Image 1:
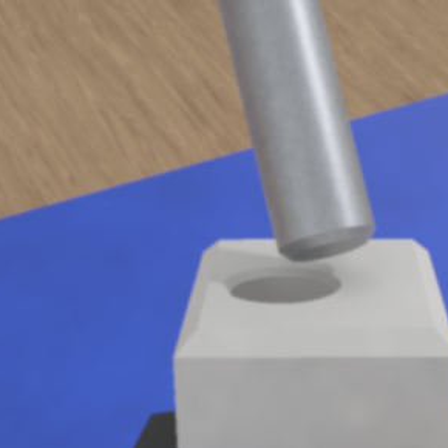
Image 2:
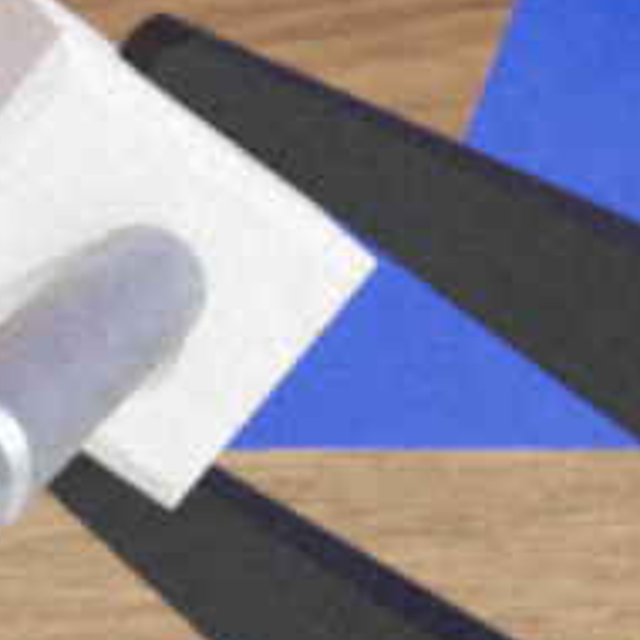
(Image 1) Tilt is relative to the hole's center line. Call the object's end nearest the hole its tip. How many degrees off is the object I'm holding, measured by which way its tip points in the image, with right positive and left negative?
13°

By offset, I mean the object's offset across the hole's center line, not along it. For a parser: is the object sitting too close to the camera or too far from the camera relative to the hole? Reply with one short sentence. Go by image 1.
It is too far from the camera.

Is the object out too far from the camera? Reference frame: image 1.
Yes

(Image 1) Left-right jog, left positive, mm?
5.5 mm

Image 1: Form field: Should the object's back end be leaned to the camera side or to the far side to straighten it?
The back end should be leaned 27° to the camera side.

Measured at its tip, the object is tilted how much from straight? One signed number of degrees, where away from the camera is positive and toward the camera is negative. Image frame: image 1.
-27°

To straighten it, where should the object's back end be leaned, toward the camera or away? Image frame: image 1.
It should be leaned toward the camera.
